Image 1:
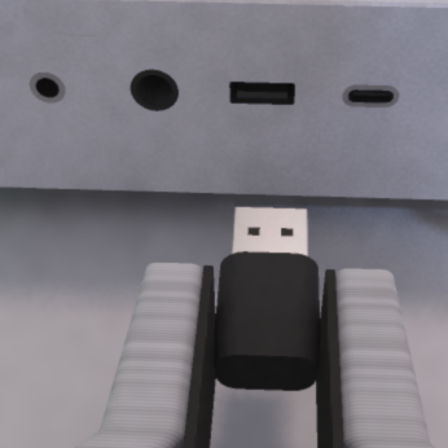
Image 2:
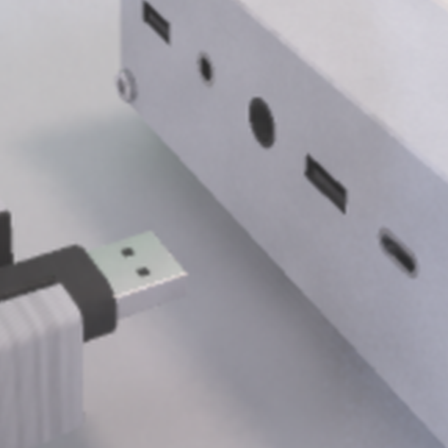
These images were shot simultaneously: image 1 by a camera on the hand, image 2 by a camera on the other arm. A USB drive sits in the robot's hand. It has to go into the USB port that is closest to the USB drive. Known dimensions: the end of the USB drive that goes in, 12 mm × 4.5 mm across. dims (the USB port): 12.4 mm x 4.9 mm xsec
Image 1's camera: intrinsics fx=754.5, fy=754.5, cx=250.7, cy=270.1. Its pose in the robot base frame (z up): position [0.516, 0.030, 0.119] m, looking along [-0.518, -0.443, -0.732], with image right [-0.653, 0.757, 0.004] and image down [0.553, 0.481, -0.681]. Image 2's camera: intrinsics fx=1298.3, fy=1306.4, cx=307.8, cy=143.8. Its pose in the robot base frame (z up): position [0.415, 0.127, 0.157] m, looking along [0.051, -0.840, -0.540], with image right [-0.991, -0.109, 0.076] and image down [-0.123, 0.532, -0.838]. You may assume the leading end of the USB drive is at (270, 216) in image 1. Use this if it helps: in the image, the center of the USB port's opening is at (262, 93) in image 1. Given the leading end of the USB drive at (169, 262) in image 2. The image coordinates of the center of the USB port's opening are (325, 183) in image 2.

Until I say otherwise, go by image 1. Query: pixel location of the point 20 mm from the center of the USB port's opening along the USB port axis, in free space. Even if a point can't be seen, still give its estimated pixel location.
(258, 160)

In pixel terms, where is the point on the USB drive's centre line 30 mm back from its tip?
(266, 367)

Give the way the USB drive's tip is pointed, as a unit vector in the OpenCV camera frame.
[0.04, -0.75, 0.66]

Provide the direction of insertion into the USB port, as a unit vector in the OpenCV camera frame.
[0.04, -0.73, 0.68]

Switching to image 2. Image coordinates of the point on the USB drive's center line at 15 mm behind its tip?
(78, 293)

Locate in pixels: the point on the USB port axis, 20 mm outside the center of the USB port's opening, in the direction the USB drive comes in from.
(218, 215)

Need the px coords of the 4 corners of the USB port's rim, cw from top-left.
(306, 151), (347, 190), (345, 215), (304, 176)

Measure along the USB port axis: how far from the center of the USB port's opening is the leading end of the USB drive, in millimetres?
30 mm

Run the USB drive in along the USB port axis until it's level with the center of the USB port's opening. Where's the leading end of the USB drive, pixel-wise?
(331, 211)

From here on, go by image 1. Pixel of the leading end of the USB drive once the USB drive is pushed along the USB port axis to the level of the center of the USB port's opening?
(274, 112)

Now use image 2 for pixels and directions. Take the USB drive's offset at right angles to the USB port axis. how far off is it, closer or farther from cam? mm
farther, 1 mm

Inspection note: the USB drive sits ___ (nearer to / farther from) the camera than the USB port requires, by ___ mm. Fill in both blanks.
Farther from, 1 mm
